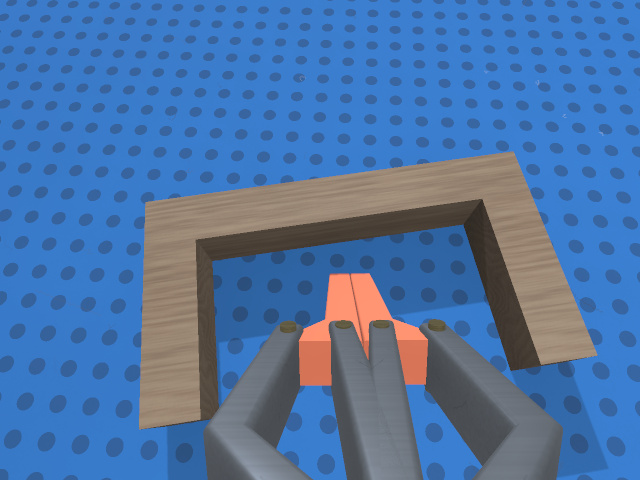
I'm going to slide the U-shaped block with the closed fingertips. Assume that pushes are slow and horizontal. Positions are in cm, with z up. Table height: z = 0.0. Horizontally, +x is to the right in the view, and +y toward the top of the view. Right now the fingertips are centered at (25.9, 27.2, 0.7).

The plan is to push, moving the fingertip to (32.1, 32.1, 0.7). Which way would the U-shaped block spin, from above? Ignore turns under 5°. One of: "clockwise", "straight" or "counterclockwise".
counterclockwise
